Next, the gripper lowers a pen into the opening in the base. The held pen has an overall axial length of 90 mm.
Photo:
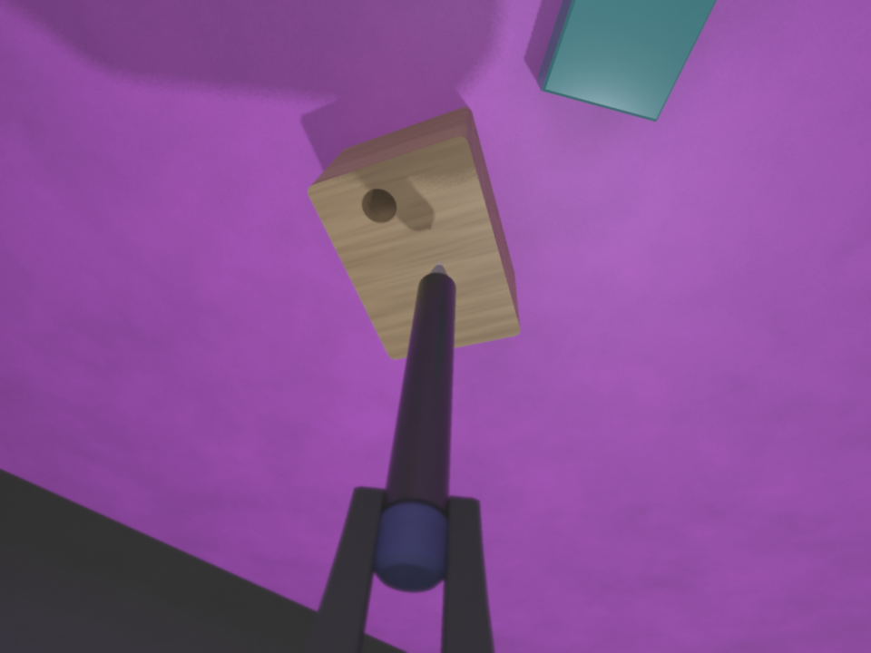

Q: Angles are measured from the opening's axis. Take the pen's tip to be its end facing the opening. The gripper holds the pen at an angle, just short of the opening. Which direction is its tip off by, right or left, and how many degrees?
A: Left, 2.0 degrees
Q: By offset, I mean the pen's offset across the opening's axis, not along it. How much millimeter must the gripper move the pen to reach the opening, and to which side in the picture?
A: 22.8 mm to the left
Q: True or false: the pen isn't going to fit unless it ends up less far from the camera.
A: True
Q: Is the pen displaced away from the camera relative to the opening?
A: Yes
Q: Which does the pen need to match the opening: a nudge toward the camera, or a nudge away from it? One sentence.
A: It needs a nudge toward the camera.
